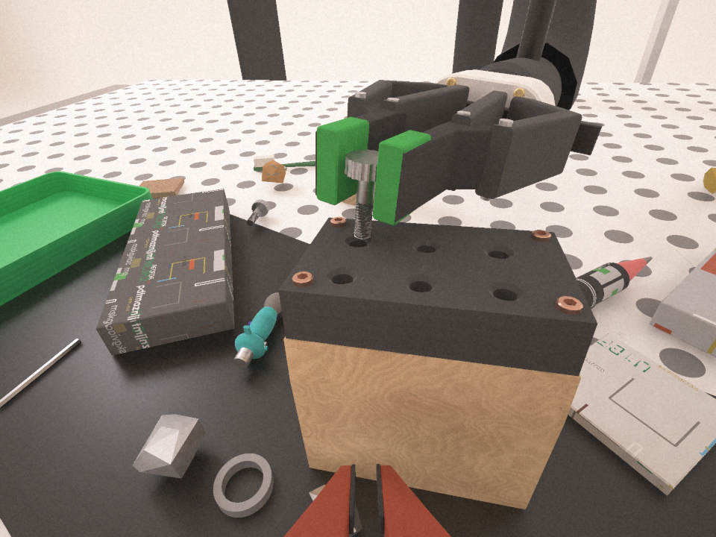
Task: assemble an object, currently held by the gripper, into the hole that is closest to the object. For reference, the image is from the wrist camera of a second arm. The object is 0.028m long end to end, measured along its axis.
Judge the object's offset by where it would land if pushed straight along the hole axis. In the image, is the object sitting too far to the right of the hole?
Yes

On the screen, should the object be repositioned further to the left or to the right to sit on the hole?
It should be repositioned further to the left.

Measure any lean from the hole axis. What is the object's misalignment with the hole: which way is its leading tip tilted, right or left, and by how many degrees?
Left, 5 degrees

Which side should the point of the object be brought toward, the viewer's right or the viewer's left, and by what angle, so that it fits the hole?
The viewer's right, 5°

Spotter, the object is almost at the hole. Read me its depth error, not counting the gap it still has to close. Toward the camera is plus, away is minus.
-1.4 mm

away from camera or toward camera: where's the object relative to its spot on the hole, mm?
away from camera, 1.4 mm

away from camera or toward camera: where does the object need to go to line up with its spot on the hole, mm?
toward camera, 1.4 mm

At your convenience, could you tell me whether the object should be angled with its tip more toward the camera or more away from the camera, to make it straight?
Toward

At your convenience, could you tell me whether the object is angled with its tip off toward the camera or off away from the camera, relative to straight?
Away

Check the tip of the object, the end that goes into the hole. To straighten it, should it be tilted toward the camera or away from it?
Toward the camera
